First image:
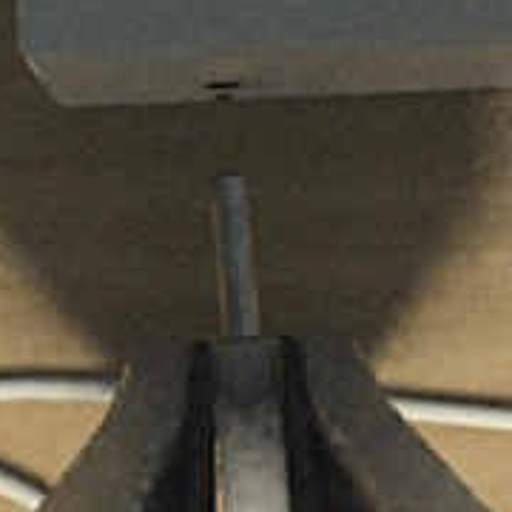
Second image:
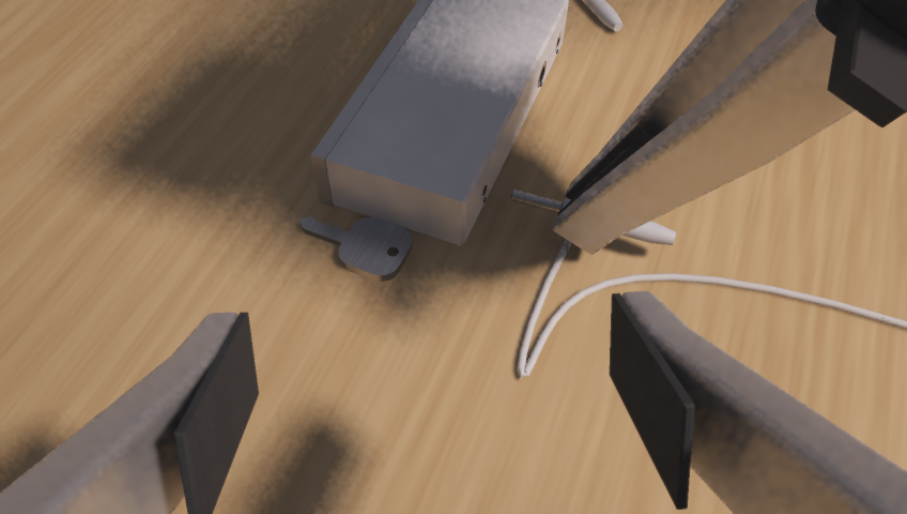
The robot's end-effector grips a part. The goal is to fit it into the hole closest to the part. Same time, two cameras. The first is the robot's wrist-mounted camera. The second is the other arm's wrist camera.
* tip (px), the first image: (227, 173)
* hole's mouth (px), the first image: (223, 85)
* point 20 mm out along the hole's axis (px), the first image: (232, 270)
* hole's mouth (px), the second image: (484, 190)
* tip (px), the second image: (511, 194)
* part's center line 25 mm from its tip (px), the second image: (582, 213)
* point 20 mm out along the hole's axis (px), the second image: (539, 206)
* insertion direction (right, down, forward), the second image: [-0.93, -0.30, 0.21]
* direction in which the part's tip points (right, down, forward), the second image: [-0.94, -0.27, 0.19]
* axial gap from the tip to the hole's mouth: 0.0098 m
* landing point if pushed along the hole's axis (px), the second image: (485, 186)
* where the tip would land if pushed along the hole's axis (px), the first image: (223, 81)
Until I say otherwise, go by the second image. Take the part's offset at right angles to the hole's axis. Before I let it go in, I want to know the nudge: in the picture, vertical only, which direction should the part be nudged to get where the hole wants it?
Down
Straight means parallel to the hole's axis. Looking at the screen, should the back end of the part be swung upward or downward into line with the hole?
downward
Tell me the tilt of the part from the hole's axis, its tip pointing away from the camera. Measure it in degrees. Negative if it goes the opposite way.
-1
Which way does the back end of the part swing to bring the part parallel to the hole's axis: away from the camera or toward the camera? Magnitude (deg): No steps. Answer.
1 deg toward
